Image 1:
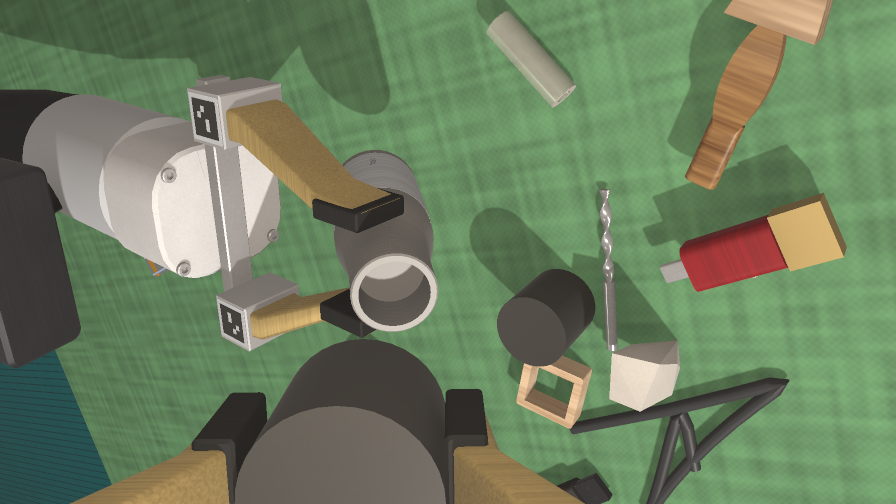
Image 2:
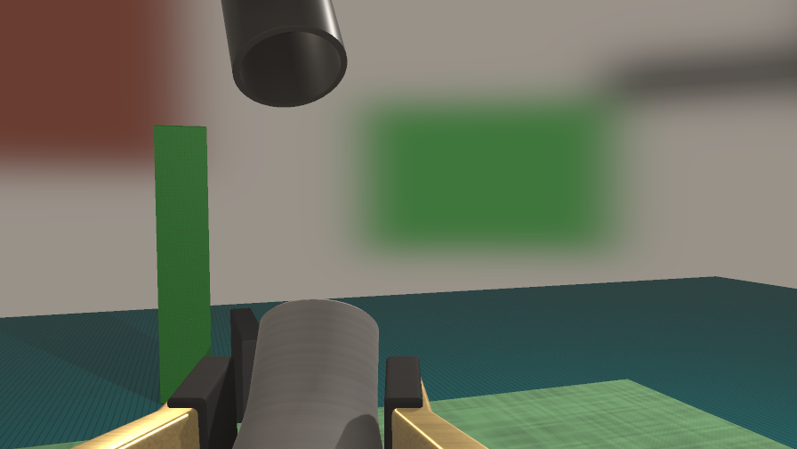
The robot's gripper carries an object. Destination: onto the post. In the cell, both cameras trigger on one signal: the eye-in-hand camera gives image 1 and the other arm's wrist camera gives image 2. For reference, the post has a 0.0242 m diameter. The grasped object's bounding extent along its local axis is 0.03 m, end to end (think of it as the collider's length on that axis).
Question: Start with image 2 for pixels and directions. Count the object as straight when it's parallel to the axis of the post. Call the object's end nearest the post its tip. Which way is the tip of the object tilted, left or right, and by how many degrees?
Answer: Right, 15 degrees

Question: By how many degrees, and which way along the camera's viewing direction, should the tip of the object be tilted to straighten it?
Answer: 6° toward the camera

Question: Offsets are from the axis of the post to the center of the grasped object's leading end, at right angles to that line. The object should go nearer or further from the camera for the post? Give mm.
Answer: Further, 9 mm.

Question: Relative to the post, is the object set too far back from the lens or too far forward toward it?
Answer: Too far forward toward the lens, 9 mm.
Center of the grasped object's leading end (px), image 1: [365, 416]
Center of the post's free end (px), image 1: [394, 294]
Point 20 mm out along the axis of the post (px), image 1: [401, 331]
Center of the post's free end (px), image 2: [319, 328]
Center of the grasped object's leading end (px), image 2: [291, 70]
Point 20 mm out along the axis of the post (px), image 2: [326, 248]
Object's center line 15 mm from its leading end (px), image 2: [282, 28]
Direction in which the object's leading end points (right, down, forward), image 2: [0.24, 0.85, -0.47]
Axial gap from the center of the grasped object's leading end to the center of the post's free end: 68 mm
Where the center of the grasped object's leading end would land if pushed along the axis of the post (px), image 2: [254, 300]
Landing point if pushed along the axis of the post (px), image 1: [352, 259]

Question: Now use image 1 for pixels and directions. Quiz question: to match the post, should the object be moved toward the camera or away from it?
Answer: Away from it

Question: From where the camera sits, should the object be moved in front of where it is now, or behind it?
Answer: behind
